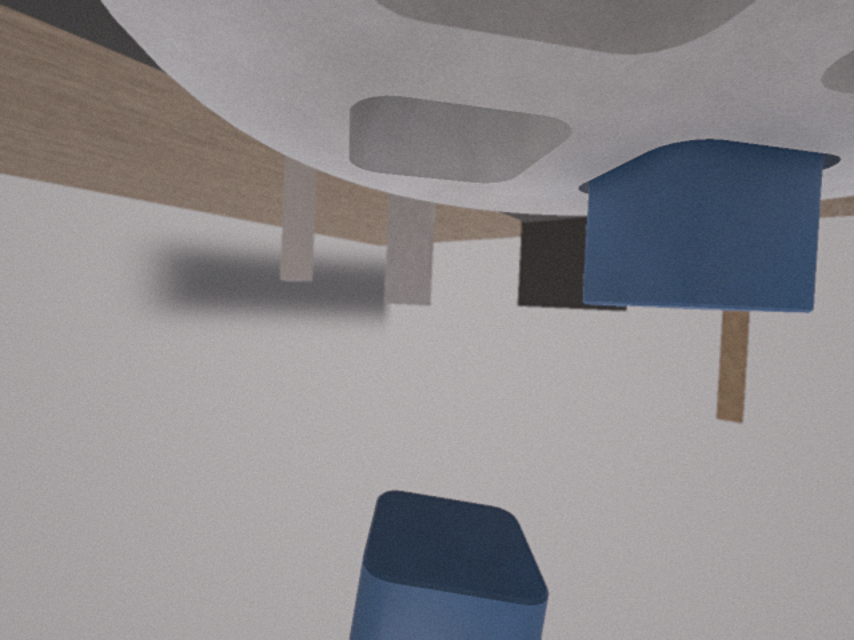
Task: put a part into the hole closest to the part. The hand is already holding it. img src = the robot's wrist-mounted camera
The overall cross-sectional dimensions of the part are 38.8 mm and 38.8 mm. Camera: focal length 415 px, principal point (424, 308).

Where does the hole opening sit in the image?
(447, 150)

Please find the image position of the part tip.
(451, 534)

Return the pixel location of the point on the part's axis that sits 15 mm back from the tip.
(441, 596)

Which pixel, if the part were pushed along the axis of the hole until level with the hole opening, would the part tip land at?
(470, 155)

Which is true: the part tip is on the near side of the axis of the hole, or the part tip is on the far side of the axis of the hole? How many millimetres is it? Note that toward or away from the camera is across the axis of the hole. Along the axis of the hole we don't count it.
far side, 2.6 mm

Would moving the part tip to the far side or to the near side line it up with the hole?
near side

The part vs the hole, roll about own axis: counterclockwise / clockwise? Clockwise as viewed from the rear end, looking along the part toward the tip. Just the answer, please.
counterclockwise

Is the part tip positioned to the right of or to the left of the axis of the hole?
right

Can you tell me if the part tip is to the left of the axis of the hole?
no

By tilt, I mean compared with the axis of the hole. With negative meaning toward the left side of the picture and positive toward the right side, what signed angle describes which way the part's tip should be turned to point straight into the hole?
-6.7°

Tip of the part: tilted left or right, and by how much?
Right by 6.7°

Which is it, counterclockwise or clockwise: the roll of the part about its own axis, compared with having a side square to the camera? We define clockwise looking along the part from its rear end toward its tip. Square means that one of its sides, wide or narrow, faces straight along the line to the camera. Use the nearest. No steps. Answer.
clockwise
